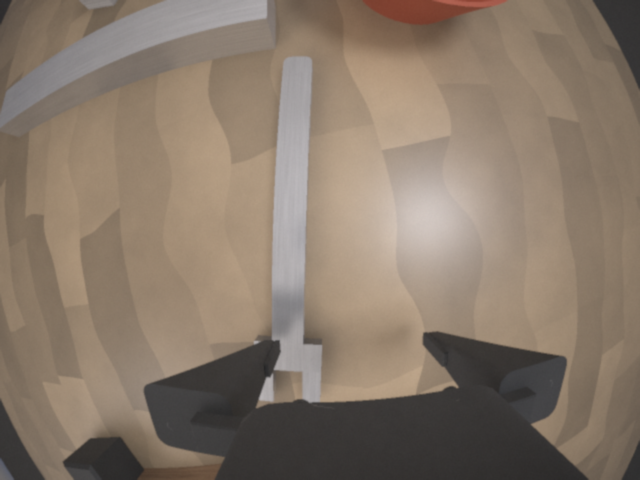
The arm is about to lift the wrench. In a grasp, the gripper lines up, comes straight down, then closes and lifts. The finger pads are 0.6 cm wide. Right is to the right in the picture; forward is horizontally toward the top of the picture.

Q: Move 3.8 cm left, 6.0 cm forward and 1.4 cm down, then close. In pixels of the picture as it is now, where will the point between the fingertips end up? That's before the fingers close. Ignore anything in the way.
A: [274, 212]

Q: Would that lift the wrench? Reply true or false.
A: true

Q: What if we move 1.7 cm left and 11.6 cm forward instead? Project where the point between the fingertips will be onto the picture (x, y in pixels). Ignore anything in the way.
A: [314, 94]

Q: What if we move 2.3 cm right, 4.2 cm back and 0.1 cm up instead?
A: [395, 417]
